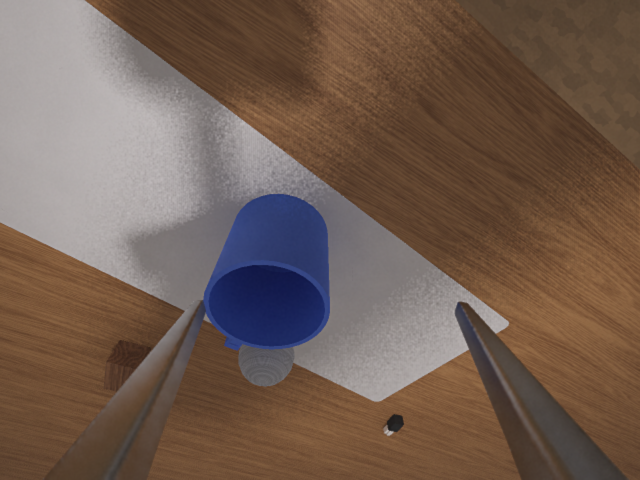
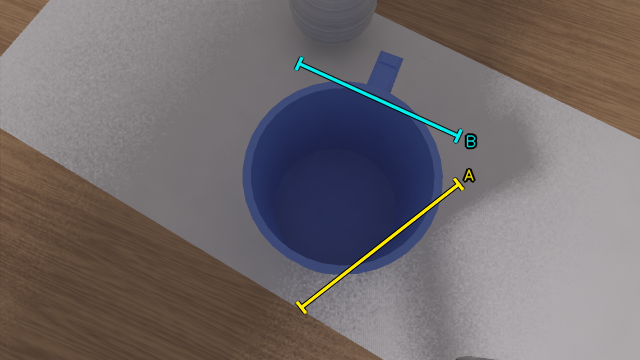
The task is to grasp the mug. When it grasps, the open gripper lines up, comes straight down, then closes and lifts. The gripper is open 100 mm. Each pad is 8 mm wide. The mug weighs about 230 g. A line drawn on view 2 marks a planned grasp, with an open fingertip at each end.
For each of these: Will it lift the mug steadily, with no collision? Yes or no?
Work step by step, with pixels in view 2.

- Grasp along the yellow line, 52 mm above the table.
Open fingertips: (301, 307) and (458, 184)
Way in: clear.
The fingers overlap it by 36 mm from their tips.
They meet a corner or a slope.
That's too steep for friction to hold.
Answer: No
